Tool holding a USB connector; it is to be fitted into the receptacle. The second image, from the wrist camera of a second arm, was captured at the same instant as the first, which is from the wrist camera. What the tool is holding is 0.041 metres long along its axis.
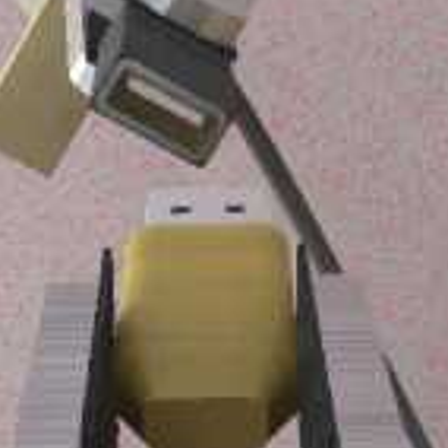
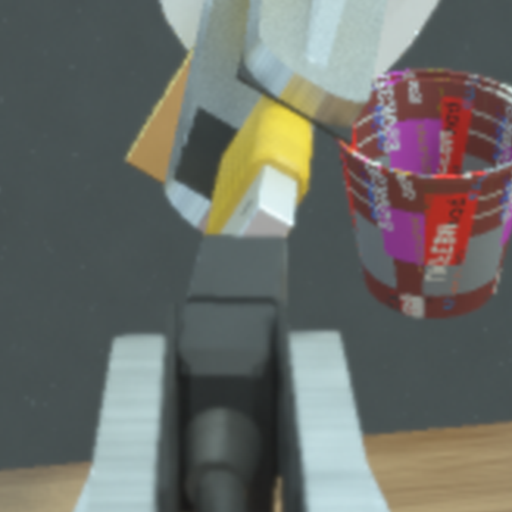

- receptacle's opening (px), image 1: [161, 110]
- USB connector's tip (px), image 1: [208, 207]
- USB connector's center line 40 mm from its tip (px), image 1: [206, 417]
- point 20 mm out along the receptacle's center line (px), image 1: [157, 179]
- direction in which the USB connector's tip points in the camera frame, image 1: [0.01, -0.21, 0.98]
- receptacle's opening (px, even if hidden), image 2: [245, 310]
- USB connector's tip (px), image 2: [248, 256]
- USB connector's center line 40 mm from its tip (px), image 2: [268, 128]
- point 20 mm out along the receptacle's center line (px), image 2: [259, 226]
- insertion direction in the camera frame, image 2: [-0.10, 0.23, -0.97]
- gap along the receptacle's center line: 23.9 mm
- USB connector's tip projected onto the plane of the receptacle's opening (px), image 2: [230, 360]
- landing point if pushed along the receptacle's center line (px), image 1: [207, 121]
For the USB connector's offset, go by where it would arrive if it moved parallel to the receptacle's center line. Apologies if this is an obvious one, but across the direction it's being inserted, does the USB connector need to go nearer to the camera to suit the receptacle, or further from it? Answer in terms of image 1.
nearer
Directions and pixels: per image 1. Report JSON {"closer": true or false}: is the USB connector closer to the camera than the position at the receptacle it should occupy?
{"closer": false}
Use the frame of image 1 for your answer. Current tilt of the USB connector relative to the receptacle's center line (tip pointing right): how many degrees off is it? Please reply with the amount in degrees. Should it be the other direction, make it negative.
1
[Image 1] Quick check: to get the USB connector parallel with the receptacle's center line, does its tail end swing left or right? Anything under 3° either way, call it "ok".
ok
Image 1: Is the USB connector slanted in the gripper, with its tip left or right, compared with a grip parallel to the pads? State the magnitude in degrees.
right, 1°
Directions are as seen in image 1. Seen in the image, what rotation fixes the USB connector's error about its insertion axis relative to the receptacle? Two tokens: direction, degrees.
clockwise 31
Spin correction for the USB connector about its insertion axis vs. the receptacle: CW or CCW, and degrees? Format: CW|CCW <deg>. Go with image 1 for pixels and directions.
CW 31
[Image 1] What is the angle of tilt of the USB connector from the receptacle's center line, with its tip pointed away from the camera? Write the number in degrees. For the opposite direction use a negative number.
1
